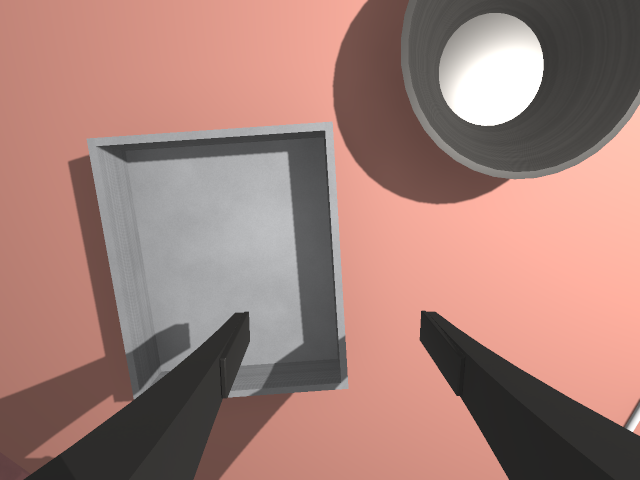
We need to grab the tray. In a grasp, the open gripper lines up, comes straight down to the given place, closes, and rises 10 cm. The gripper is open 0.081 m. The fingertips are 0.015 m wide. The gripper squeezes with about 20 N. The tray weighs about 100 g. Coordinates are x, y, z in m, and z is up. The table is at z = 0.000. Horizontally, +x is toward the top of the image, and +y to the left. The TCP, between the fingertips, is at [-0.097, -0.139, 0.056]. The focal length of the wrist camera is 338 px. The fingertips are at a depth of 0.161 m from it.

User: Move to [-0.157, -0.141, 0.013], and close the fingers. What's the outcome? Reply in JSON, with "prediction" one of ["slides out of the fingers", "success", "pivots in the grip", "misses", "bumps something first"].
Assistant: {"prediction": "bumps something first"}
